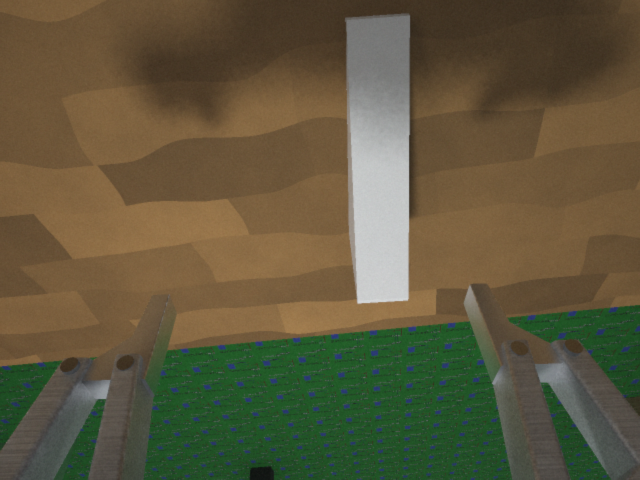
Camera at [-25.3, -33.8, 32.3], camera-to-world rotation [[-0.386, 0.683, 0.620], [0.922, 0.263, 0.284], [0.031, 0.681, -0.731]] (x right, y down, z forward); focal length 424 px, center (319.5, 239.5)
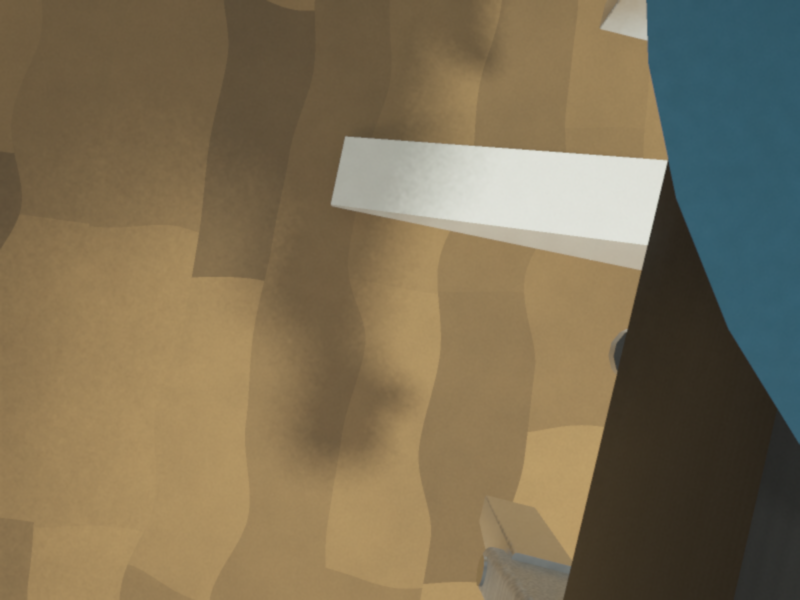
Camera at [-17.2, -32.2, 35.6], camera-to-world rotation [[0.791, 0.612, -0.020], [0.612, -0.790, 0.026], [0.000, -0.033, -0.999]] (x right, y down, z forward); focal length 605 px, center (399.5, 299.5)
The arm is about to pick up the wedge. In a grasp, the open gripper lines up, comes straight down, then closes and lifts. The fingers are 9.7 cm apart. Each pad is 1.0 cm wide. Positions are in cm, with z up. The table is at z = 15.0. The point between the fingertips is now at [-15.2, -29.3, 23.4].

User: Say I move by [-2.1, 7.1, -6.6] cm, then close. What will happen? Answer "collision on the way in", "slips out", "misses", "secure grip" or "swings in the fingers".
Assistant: collision on the way in

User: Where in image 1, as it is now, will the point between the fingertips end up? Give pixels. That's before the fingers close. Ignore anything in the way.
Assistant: [476, 194]

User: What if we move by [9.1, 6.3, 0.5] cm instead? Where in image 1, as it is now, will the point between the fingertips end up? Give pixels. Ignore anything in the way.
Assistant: [366, 445]

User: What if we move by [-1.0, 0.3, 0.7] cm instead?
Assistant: [341, 300]

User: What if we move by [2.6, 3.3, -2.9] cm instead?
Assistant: [364, 298]

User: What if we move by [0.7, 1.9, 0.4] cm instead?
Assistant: [364, 333]

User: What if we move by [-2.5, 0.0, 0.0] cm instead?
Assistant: [355, 248]

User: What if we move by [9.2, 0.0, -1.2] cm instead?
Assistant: [246, 391]

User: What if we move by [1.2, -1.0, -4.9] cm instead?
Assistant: [283, 219]

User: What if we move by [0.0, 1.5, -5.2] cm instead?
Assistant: [348, 211]
